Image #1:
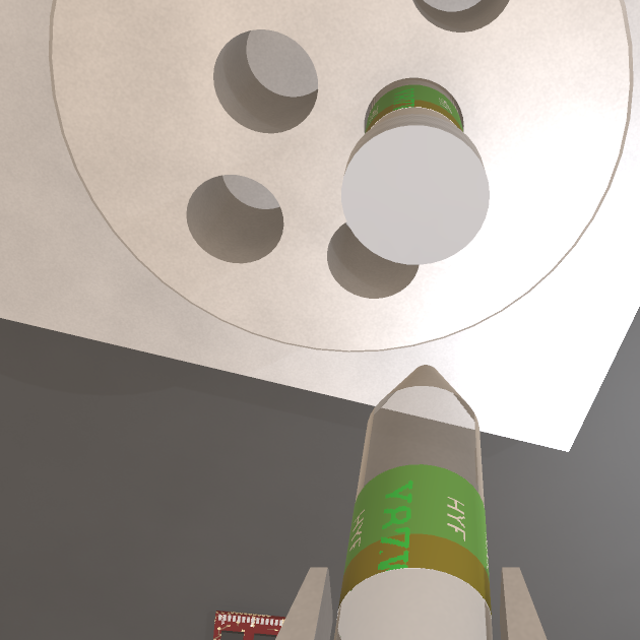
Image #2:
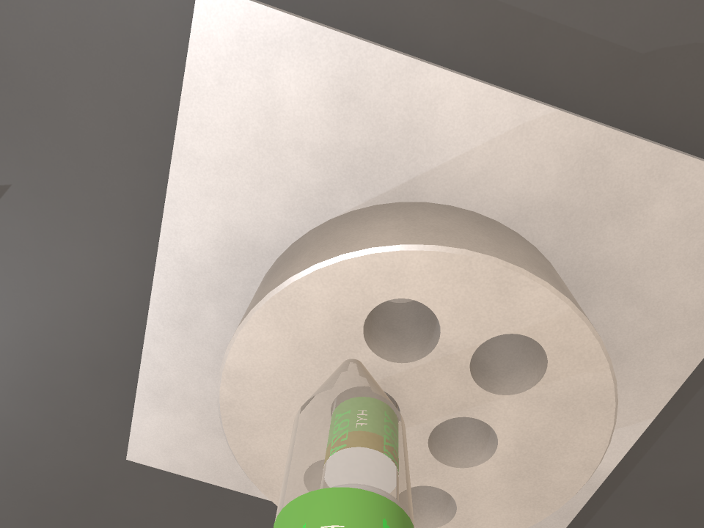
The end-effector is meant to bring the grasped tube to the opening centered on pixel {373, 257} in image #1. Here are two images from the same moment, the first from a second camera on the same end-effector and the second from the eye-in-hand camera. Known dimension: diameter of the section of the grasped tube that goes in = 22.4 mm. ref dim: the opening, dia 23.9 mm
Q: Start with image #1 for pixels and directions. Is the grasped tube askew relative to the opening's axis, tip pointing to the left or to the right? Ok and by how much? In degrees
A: right, 3 degrees
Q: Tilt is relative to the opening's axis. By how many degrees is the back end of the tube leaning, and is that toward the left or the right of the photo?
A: 3°, toward the left.
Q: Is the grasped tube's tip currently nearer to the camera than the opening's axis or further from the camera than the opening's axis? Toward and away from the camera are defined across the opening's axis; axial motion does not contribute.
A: further
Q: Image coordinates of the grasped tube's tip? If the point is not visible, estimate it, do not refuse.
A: (425, 375)
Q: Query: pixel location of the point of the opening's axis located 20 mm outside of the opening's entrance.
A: (370, 293)
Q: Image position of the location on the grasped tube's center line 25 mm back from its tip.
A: (422, 449)
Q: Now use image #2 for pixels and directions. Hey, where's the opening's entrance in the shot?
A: (401, 331)
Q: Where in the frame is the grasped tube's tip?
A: (352, 368)
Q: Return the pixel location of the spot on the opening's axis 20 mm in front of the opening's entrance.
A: (402, 372)
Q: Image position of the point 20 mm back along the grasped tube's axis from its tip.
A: (349, 431)
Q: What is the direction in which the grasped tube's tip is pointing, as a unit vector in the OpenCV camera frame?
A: [0.03, -0.44, 0.90]
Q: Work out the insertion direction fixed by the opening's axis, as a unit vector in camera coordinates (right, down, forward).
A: [0.08, -0.44, 0.90]
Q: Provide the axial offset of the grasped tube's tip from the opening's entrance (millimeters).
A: 35.5 mm
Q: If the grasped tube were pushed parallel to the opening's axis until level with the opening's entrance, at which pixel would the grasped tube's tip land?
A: (361, 294)
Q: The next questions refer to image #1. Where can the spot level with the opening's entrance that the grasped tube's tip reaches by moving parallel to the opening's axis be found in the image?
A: (423, 300)
